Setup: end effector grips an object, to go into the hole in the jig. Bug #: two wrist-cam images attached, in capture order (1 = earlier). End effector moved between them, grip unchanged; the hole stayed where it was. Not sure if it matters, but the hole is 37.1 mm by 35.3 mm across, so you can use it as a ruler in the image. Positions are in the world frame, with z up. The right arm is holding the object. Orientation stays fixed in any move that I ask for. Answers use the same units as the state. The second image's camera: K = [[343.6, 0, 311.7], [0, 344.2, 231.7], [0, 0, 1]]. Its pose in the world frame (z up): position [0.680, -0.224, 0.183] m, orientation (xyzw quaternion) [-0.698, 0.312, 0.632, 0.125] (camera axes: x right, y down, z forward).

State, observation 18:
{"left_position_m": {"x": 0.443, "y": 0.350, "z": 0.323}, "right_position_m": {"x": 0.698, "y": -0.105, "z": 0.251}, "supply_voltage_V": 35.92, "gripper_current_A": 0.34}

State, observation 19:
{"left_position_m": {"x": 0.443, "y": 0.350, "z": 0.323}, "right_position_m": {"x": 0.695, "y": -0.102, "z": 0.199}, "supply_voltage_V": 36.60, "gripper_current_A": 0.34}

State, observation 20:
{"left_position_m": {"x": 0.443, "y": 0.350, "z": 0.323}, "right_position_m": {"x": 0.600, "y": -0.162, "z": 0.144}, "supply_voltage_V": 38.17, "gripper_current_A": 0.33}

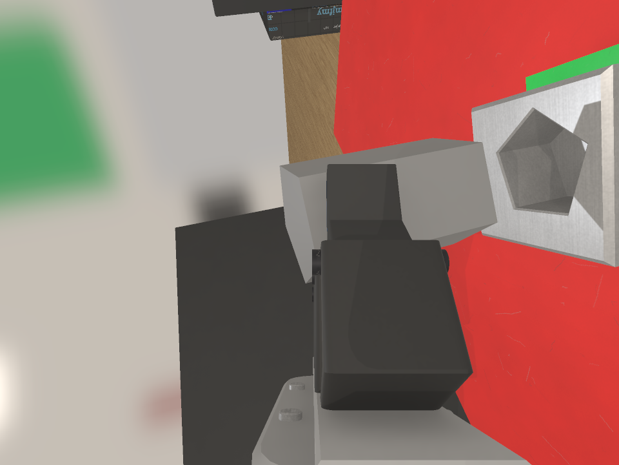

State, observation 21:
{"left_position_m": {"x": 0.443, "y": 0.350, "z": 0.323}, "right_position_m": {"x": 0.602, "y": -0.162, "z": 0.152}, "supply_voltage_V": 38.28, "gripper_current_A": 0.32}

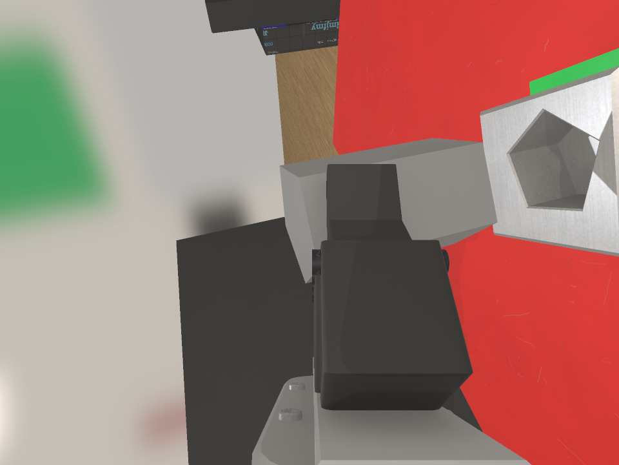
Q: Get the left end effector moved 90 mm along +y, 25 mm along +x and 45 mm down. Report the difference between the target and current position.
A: {"x": 0.025, "y": 0.090, "z": -0.045}
